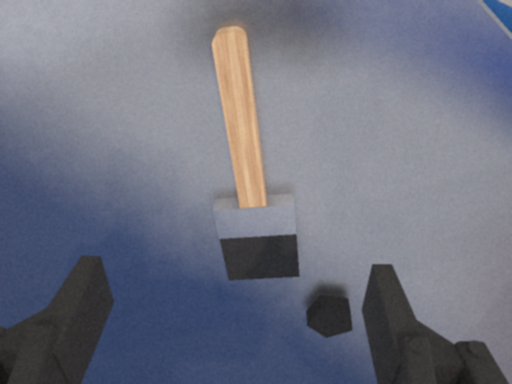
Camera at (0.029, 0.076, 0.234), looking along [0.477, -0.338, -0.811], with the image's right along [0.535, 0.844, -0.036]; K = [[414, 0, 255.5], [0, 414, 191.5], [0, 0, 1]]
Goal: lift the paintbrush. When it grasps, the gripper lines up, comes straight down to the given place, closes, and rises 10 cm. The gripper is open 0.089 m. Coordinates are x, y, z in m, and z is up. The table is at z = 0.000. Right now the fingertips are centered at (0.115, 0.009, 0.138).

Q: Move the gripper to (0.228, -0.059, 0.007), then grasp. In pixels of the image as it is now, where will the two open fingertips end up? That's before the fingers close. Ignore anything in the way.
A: (200, 270) and (314, 273)

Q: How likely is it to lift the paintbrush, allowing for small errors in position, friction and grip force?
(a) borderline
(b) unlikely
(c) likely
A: c

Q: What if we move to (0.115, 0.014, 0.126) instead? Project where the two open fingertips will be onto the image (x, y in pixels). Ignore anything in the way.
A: (127, 250) and (372, 257)

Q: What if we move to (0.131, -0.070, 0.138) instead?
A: (0, 366) and (206, 373)
